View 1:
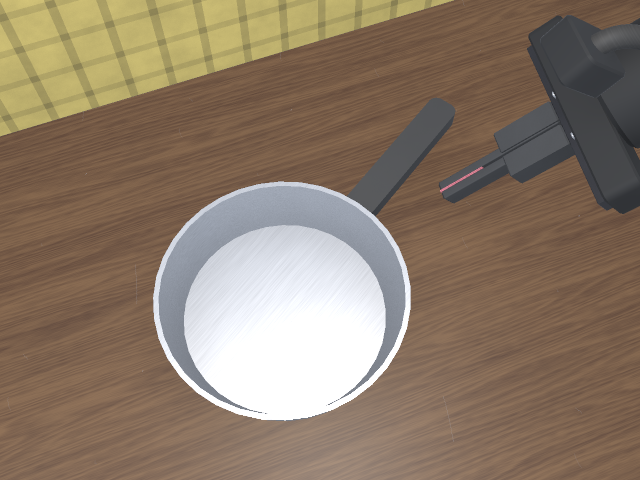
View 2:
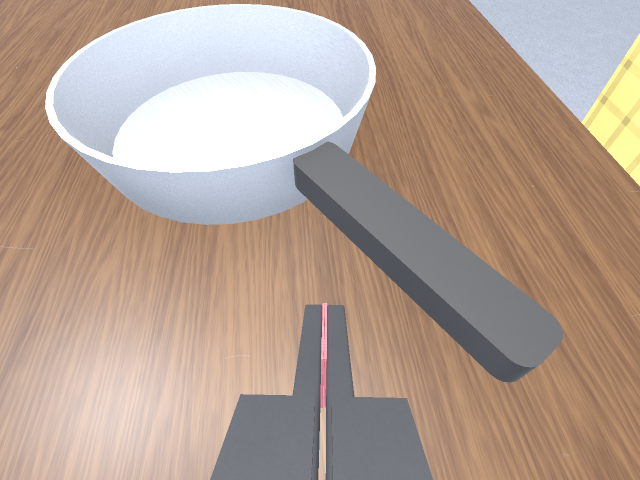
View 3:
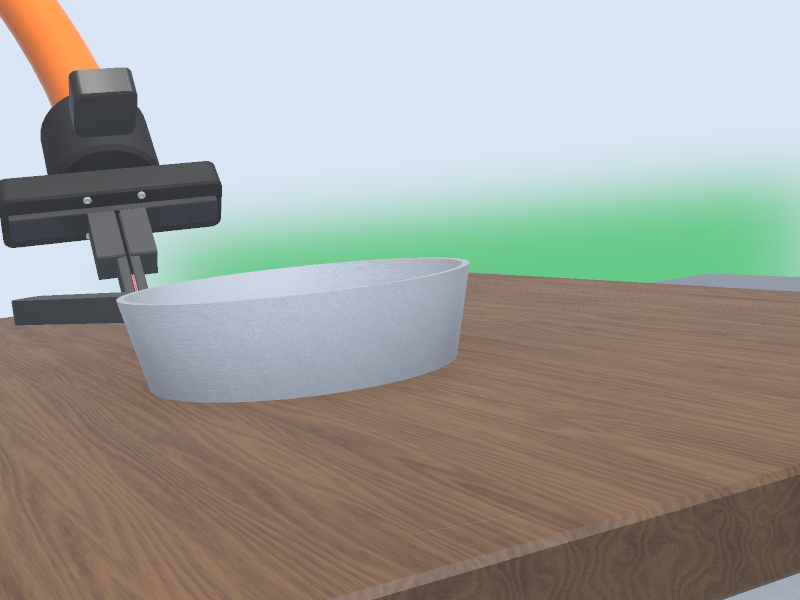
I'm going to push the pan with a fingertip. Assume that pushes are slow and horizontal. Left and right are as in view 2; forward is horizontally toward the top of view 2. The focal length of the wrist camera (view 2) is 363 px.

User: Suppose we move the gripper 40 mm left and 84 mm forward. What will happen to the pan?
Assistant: It slides along with almost no turn.

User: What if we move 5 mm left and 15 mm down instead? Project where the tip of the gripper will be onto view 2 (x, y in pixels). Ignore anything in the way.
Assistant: [310, 338]
